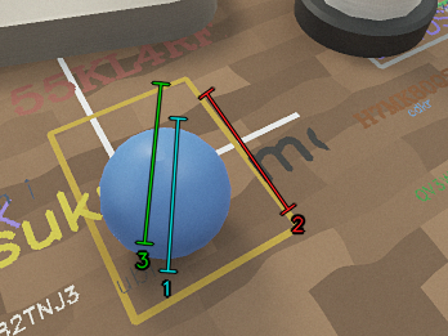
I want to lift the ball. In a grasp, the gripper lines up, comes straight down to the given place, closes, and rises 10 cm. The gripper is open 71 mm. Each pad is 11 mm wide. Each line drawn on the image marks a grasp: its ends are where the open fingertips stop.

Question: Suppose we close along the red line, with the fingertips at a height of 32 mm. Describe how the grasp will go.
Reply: The fingers miss it, and close on air.
